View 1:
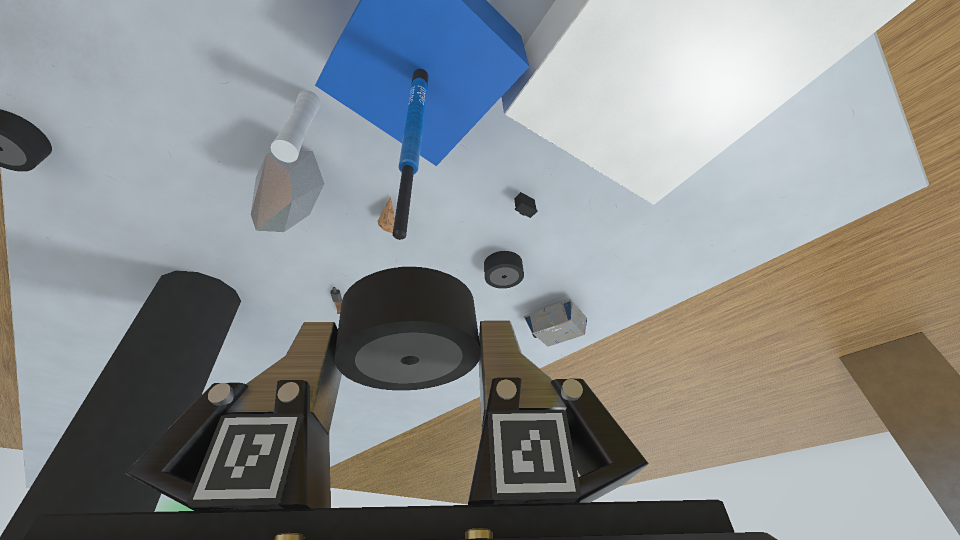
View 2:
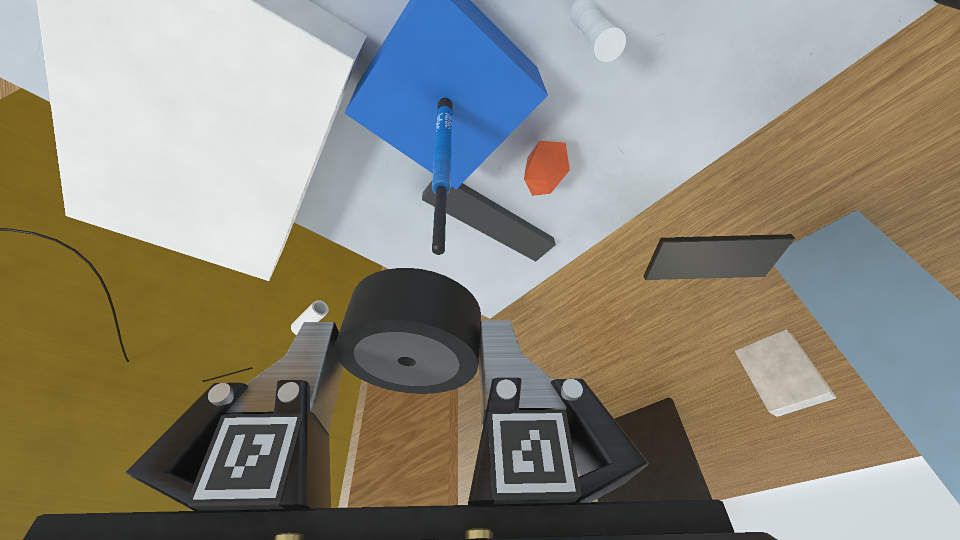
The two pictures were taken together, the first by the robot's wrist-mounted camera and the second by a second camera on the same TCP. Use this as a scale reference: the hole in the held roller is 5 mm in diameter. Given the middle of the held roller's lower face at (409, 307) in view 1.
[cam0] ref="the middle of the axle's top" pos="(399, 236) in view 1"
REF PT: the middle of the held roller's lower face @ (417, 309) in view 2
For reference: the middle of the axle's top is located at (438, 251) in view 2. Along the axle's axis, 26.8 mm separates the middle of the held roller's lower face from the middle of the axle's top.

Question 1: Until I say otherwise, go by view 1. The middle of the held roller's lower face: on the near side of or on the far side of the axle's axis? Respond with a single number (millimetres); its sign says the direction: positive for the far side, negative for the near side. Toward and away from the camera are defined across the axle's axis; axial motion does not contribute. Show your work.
View 1: leading end at (409, 307), axle at (399, 236)
View 2: leading end at (417, 309), axle at (438, 251)
Let g be the gap along the axis, d the offset away from view 1's camera, and s the offset to the right in view 1
s ≈ 5.6 mm
In view 1 it looks 20.0 mm out along the axis: 0.72 g + 0.69 d - 0.02 s = 20.0
In view 2 it looks 17.5 mm out along the axis: 0.7 g - 0.71 d - 0.08 s = 17.5
Solving: g = 26.8 mm, d = 1.2 mm
Final answer: 1.2
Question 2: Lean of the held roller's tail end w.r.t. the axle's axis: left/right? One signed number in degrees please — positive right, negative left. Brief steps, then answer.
Leading end at (409, 307)
10 mm back along its center line: (409, 336)
If it were straight, that would be at (406, 336)
The difference has a component of 3.1 px right
At about 3.63 px/mm, that's 3.1 / 3.63 = 0.9 mm
Its tail end leans asin(0.9 / 10) = 5° that way, so its leading end points left
Final answer: 5
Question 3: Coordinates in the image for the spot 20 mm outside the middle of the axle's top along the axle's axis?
(392, 284)
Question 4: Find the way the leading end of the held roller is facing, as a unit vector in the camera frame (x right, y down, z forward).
[-0.11, -0.76, 0.64]
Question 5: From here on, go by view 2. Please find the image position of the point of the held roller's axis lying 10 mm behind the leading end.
(411, 338)
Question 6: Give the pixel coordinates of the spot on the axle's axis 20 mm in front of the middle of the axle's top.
(436, 296)
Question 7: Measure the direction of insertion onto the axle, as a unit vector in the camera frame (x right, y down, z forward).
[-0.03, -0.72, 0.69]
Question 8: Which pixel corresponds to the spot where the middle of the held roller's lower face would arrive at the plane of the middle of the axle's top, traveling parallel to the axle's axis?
(422, 247)
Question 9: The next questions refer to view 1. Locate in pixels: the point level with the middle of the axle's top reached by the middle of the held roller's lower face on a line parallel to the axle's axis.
(415, 241)
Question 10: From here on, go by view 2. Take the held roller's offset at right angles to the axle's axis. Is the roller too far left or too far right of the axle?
left
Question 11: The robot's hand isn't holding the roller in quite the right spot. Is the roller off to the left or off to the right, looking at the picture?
It's off to the left.
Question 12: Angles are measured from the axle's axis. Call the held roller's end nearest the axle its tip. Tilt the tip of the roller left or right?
Left
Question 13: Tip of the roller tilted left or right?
Right
